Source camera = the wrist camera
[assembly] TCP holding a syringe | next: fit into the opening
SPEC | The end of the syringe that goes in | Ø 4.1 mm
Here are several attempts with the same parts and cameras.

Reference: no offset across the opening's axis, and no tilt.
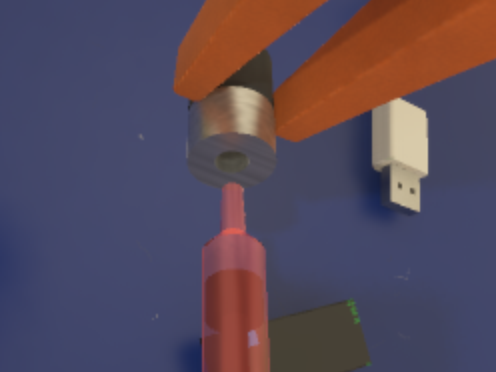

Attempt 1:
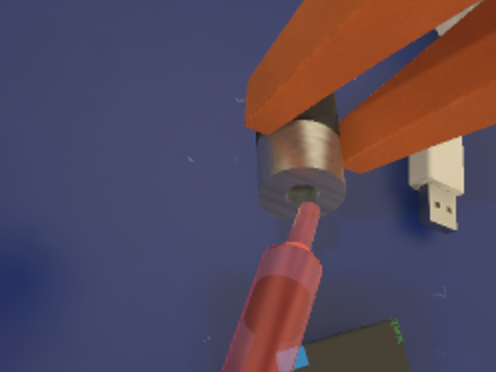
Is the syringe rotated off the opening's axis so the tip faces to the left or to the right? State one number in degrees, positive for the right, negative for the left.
17

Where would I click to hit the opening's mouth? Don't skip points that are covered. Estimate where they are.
[302, 194]

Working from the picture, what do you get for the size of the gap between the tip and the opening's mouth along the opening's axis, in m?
0.0042 m

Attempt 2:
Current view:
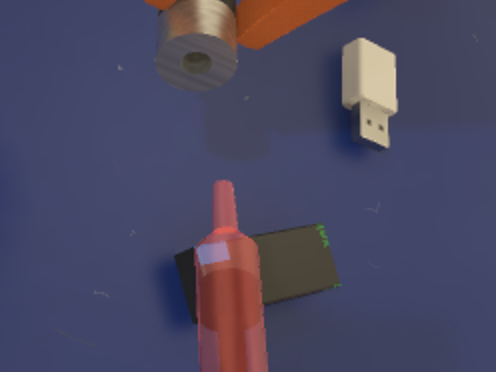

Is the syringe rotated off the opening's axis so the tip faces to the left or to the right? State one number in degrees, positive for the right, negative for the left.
-2

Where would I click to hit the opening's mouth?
[196, 63]

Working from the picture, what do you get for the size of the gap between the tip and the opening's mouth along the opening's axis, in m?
0.0281 m

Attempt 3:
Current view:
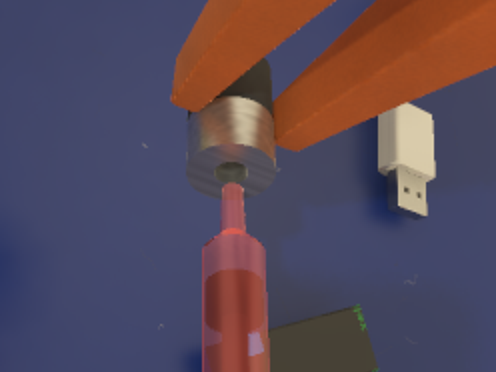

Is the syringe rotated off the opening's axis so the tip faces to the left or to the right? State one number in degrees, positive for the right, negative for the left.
0

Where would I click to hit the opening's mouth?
[231, 172]

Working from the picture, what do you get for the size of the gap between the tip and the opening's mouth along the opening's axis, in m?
0.0037 m

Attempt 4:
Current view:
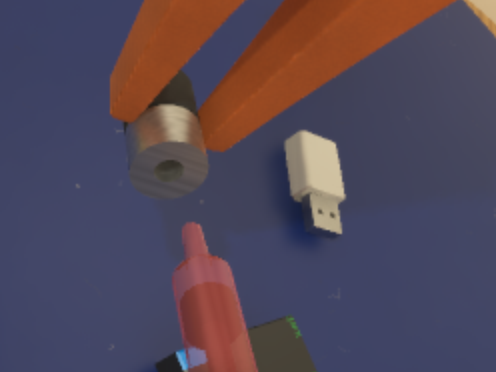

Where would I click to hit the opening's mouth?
[169, 171]

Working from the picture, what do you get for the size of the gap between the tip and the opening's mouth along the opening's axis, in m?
0.0176 m

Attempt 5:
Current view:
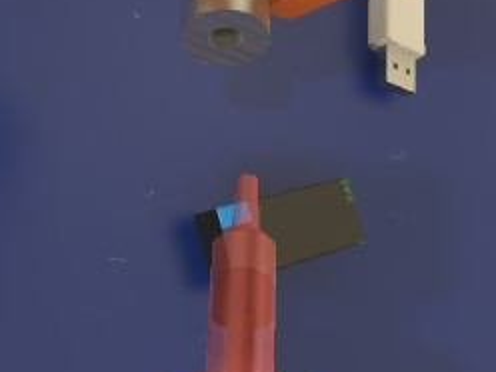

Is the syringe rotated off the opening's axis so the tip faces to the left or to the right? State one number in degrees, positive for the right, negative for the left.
3

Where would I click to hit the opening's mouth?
[225, 38]

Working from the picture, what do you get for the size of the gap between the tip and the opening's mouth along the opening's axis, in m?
0.0231 m

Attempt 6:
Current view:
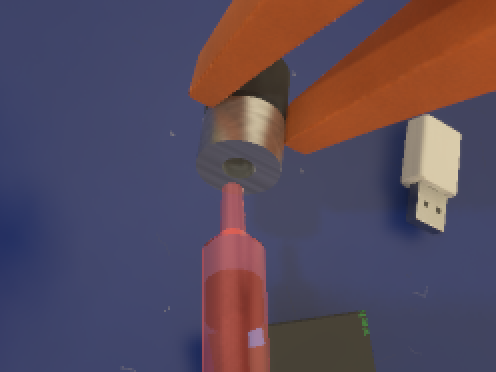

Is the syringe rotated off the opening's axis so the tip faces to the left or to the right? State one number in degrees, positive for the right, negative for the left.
-7

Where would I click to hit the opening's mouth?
[238, 168]

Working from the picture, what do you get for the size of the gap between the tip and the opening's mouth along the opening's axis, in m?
0.0089 m

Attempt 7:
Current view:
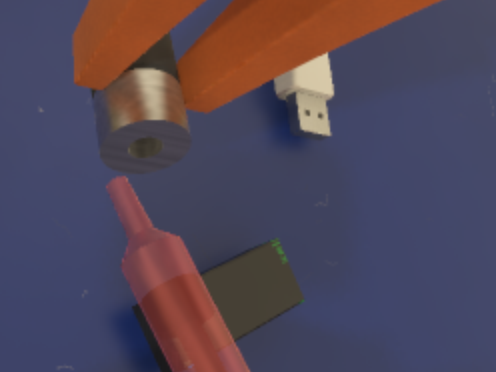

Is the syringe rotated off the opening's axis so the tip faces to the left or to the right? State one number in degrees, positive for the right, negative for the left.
-16

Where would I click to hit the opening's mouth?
[145, 147]

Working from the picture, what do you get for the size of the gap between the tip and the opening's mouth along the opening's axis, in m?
0.0090 m
